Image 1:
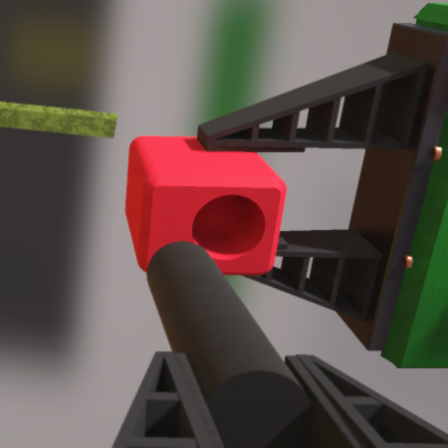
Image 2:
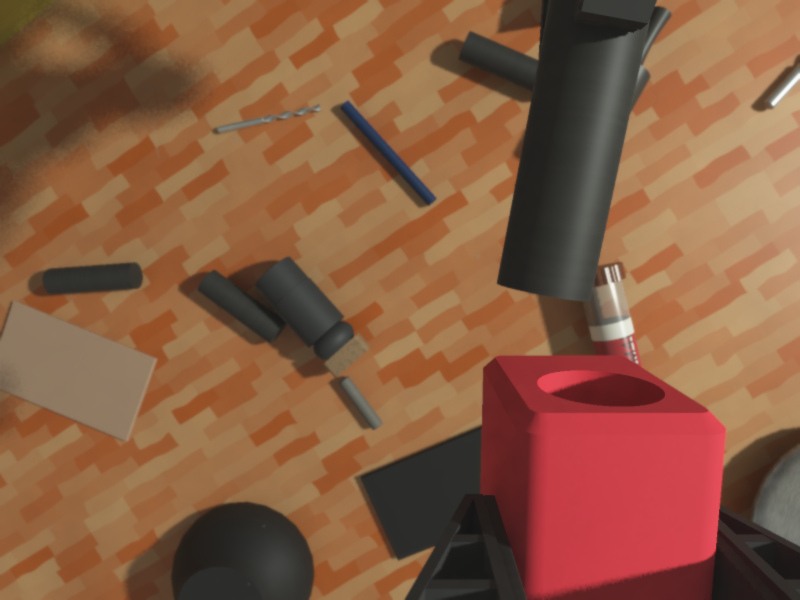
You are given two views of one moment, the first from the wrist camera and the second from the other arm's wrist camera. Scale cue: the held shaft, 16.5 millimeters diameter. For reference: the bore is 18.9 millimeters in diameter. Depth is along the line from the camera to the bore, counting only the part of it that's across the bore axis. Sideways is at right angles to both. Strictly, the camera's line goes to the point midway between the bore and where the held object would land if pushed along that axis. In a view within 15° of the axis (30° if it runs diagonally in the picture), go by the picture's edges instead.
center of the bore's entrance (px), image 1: (228, 227)
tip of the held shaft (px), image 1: (180, 273)
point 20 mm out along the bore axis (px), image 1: (253, 269)
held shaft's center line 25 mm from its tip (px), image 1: (206, 324)
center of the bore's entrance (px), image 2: (599, 386)
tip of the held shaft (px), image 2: (542, 291)
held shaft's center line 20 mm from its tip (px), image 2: (565, 178)
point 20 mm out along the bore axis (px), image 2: (605, 259)
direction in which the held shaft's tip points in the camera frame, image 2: [-0.16, 0.98, 0.13]
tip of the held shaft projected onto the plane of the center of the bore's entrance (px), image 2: (540, 363)
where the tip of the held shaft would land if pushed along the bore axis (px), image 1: (170, 246)

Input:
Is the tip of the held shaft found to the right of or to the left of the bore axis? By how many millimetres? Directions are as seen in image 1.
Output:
15 mm left

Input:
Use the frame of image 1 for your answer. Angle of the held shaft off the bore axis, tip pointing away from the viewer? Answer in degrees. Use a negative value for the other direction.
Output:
8

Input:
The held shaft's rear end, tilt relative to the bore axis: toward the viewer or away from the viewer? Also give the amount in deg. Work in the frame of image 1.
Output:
8 degrees toward

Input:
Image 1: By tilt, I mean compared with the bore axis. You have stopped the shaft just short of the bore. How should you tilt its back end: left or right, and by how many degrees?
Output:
Left, 4°

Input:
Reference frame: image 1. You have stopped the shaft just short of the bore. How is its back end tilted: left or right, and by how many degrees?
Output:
Right, 4°

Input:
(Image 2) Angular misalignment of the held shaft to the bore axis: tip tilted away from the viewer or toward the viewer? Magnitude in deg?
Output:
3 degrees toward

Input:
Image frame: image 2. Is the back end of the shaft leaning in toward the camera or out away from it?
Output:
away
